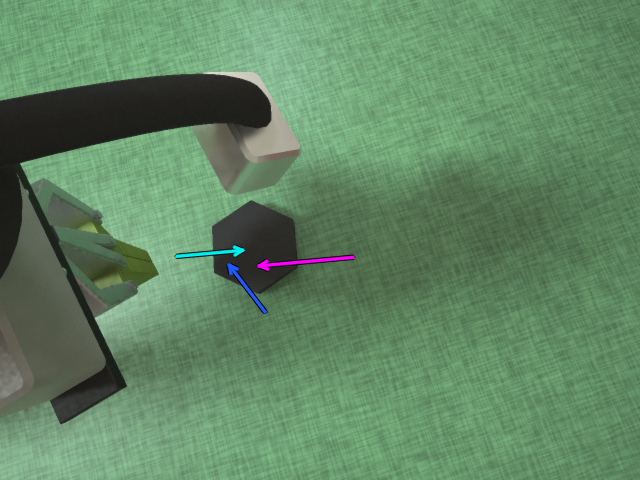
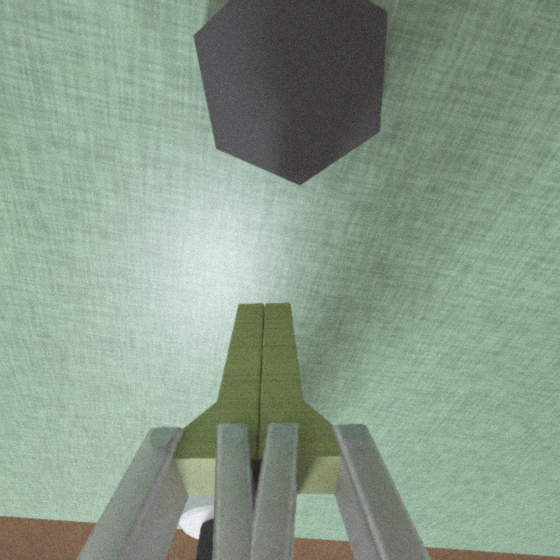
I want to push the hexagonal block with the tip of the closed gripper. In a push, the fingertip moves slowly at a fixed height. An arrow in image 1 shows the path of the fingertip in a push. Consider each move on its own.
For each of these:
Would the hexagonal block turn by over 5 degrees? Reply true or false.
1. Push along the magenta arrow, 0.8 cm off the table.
true
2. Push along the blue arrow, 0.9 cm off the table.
true
